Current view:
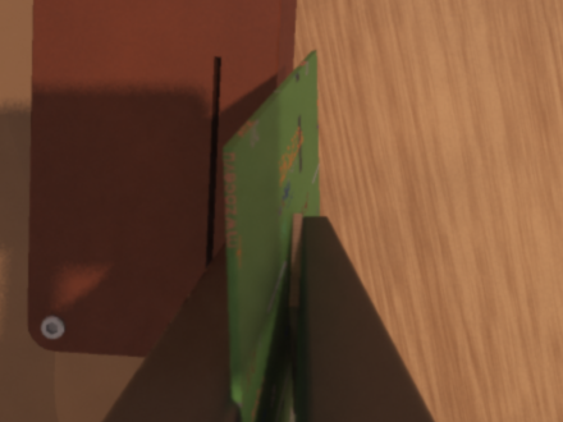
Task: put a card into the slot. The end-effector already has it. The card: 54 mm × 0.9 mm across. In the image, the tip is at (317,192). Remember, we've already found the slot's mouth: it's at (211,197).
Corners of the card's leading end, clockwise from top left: (312,57), (317,57), (322,322), (317,322)
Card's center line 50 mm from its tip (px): (285,293)
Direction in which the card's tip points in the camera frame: [0.07, -0.13, 0.99]
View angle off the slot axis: 16.6°
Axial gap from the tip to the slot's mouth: 2 mm
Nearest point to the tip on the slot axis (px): (209,201)
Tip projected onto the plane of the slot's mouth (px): (317,189)
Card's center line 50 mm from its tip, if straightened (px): (303,284)
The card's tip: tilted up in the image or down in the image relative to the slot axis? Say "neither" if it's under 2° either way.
neither
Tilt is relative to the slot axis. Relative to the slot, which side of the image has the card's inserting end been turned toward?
Right
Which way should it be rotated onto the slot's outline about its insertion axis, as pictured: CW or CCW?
CW
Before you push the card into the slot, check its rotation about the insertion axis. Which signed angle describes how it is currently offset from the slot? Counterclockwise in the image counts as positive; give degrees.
+4.1°
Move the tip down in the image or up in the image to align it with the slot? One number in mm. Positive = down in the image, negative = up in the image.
2
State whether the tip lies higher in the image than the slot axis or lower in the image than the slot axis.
Higher
